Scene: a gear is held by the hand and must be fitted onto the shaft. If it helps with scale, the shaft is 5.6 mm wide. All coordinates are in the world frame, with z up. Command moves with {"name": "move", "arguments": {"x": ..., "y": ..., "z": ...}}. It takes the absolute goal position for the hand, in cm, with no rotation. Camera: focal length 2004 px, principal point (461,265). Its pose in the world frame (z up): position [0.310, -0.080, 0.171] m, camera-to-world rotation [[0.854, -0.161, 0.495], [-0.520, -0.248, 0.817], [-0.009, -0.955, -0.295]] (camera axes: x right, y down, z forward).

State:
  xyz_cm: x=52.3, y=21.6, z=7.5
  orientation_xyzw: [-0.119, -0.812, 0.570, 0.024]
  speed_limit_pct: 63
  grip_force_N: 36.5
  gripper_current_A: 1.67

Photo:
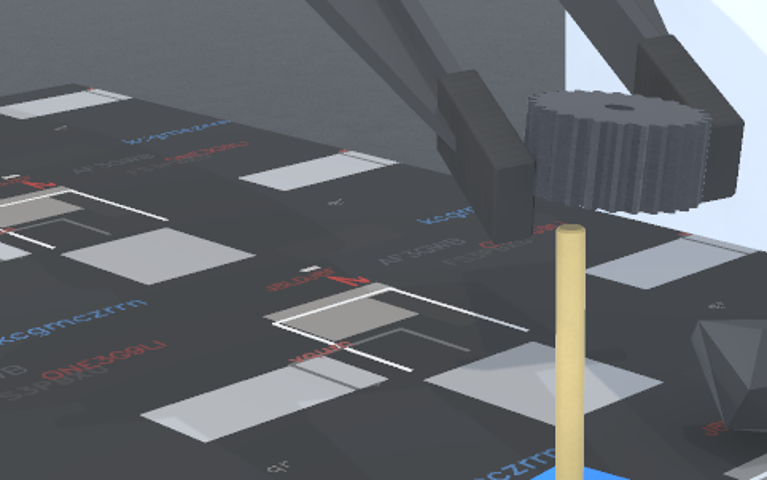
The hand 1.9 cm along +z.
{"name": "move", "arguments": {"x": 52.3, "y": 21.6, "z": 9.4}}

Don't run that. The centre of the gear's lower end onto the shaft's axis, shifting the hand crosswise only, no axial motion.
{"name": "move", "arguments": {"x": 51.6, "y": 21.8, "z": 7.5}}
